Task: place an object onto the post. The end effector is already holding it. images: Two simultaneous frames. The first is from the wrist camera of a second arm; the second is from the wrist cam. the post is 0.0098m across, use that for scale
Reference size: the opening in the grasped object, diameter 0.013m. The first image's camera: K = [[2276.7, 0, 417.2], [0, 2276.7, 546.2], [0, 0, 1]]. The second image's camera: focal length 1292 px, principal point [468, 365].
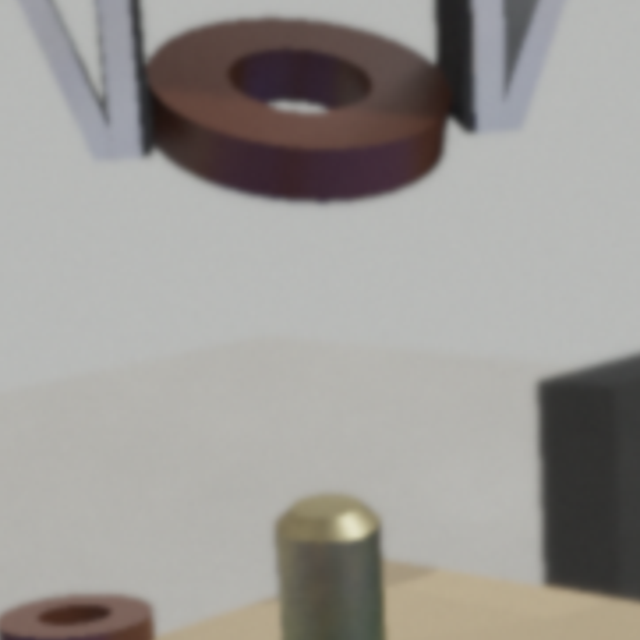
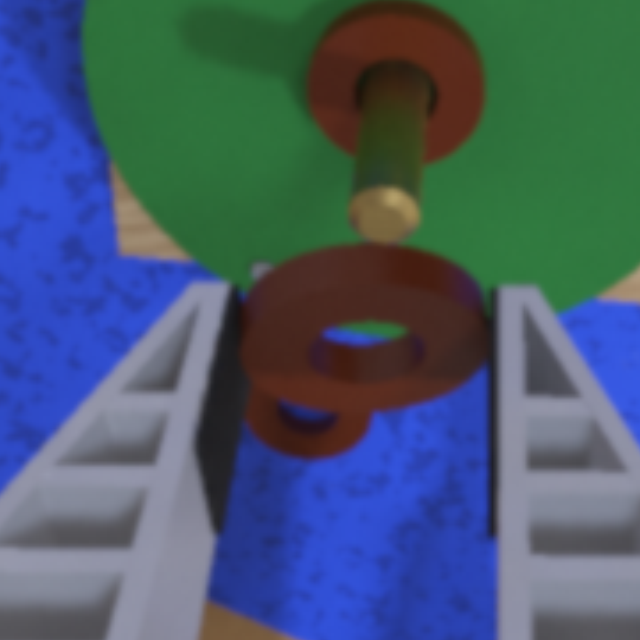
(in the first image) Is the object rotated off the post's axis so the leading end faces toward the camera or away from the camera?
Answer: away

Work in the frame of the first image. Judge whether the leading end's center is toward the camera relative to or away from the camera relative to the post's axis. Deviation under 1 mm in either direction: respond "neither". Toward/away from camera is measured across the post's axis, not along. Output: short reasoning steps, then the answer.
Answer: The first image: leading end at [295, 134], post at [326, 505]
The second image: leading end at [364, 312], post at [382, 223]
Let g be the gap along the axis, d the offset away from the first image's camera, and s the offset to the right in the first image
s ≈ -0.8 mm
In the first image it looks 33.8 mm out along the axis: 0.94 g + 0.34 d = 33.8
In the second image it looks 10.0 mm out along the axis: 0.62 g - 0.79 d - 0.01 s = 10.0
Solving: g = 31.6 mm, d = 12.1 mm
=> away

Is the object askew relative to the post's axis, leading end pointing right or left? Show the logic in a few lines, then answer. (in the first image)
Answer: Leading end at [295, 134]
10 mm back along its center line: [304, 31]
If it were straight, that would be at [289, 22]
The difference has a component of 14.3 px right
At about 11.28 px/mm, that's 14.3 / 11.28 = 1.3 mm
Its tail end leans asin(1.3 / 10) = 7° that way, so its leading end points left
=> left
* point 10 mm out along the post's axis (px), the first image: [320, 400]
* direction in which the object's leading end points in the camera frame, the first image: [-0.10, 0.81, 0.58]
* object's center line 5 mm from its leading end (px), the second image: [366, 350]
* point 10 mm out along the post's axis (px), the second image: [377, 271]
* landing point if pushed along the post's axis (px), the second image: [382, 150]
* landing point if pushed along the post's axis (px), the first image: [314, 463]

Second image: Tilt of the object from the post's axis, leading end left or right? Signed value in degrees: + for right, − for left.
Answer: -8

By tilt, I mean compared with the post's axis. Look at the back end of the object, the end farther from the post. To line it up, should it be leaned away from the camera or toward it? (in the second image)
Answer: Toward it

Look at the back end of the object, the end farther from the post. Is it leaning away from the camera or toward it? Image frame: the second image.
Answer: Away
